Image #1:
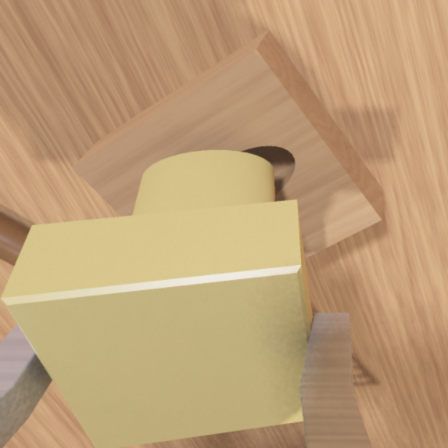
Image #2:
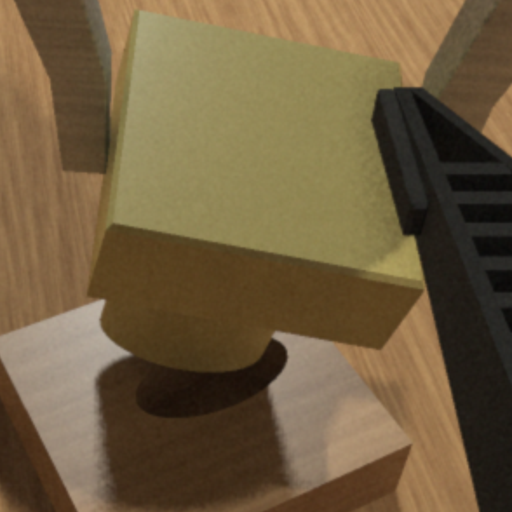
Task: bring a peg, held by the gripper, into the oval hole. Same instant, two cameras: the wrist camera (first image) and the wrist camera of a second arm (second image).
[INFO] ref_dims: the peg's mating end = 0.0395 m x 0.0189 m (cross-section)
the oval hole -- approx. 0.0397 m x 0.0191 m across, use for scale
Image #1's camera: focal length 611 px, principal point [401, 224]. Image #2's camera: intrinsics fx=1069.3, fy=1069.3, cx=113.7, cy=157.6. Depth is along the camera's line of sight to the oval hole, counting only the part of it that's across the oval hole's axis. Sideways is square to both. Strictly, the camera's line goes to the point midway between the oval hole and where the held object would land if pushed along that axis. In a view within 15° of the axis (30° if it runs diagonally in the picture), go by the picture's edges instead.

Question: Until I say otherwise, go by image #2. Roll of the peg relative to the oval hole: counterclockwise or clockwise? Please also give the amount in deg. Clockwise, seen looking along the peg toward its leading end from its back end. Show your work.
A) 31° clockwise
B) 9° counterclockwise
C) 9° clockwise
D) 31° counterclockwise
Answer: Across its leading end, its midline runs from [105, 322] to [255, 349]
Matched to the oval hole, that would run from [112, 359] to [245, 314]
So it's rolled about 31° clockwise
=> A

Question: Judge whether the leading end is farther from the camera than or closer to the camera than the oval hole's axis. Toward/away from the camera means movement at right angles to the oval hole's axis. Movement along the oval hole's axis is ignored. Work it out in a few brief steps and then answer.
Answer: Image #2: leading end at [180, 336], oval hole at [213, 374]
Image #1: leading end at [209, 173], oval hole at [242, 182]
Let g be the gap along the axis, d the offset away from image #2's camera, and s the offset to the right in image #2
s ≈ -8.4 mm
In image #2 it looks 7.7 mm out along the axis: 0.61 g + 0.79 d + 0.02 s = 7.7
In image #1 it looks 1.6 mm out along the axis: 0.54 g - 0.76 d - 0.35 s = 1.6
Solving: g = 5.5 mm, d = 5.7 mm
=> Farther

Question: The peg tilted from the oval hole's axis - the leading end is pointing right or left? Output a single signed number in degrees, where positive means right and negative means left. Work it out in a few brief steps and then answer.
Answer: Leading end at [180, 336]
50 mm back along its center line: [236, 210]
If it were straight, that would be at [195, 180]
The difference has a component of 44.2 px right
At about 4.97 px/mm, that's 44.2 / 4.97 = 8.9 mm
Its back end leans asin(8.9 / 50) = 10° that way, so its leading end points left
=> -10

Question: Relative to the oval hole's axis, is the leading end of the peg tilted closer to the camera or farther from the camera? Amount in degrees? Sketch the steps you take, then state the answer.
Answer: If it were straight, the peg would be seen about 39° from end-on
It's seen about 33° from end-on
Its back end leans 39 - 33 = 6° closer to the camera, so its leading end points farther from the camera
=> 6° farther

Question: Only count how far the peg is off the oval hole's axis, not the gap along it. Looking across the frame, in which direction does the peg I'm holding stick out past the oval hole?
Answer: To the left.
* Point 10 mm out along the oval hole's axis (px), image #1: [235, 198]
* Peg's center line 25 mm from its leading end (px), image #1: [203, 226]
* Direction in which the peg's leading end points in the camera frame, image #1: [-0.17, -0.65, 0.74]
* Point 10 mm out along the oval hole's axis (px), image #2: [216, 347]
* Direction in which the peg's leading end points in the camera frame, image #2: [-0.17, 0.63, 0.76]
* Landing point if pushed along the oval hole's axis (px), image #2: [179, 350]
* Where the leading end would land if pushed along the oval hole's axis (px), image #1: [214, 165]

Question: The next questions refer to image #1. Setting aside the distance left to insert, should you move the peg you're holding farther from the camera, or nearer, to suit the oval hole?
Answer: Farther

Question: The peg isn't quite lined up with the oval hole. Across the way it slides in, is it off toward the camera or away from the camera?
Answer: toward

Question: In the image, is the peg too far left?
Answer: Yes

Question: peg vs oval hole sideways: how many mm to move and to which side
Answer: 10.1 mm, right
